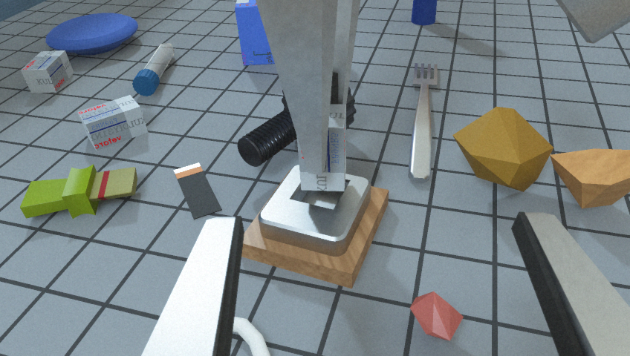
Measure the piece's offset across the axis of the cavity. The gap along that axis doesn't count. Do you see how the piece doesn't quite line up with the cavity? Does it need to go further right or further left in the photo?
It needs to go further left.
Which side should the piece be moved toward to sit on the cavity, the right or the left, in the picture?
left
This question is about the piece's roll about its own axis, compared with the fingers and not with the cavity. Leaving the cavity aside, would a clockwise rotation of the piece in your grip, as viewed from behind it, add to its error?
No
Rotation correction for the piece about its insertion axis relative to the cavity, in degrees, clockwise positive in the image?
+17
